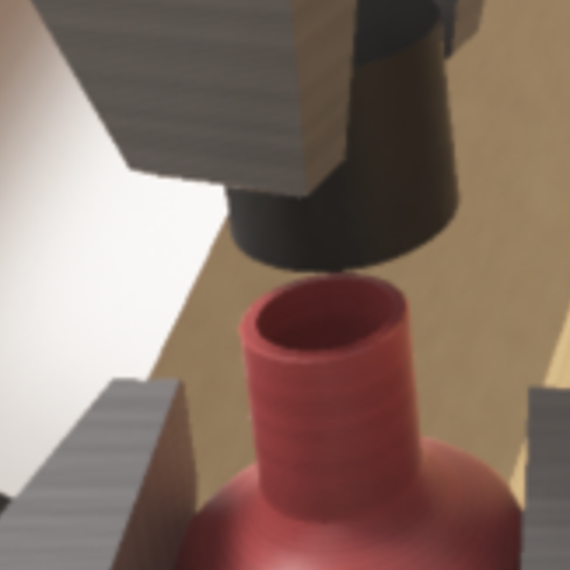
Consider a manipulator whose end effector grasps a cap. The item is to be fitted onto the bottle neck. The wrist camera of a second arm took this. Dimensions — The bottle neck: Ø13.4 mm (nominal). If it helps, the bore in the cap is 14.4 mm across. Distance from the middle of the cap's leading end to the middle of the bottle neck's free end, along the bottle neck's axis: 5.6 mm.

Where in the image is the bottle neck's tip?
(324, 313)
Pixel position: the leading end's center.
(345, 213)
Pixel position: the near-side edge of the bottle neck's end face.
(328, 357)
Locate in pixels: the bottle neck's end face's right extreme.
(408, 301)
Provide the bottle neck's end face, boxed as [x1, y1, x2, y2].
[239, 271, 408, 359]
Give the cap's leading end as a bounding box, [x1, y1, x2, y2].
[230, 159, 459, 275]
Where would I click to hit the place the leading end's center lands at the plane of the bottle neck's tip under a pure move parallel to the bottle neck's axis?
(352, 274)
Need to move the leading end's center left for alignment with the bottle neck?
Yes
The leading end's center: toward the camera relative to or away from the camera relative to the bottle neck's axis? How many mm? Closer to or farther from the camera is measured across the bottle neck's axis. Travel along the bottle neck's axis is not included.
Away, 6 mm
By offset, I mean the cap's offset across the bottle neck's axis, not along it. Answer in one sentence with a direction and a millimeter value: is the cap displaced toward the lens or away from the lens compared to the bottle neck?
It is displaced 6 mm away from the lens.
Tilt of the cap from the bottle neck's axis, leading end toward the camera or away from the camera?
Away
